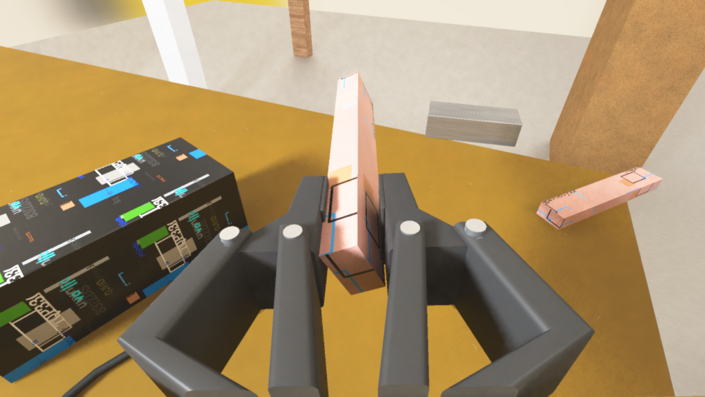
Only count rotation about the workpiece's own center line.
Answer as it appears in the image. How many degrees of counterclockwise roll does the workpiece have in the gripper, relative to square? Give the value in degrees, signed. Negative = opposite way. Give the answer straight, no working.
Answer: 22

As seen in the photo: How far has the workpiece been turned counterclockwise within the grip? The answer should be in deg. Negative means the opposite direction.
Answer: 22

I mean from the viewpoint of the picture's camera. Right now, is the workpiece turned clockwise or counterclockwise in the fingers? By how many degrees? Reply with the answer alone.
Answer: Counterclockwise, 22°

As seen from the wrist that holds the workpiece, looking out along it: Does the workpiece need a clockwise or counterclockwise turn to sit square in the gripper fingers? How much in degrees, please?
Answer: Clockwise, 22°
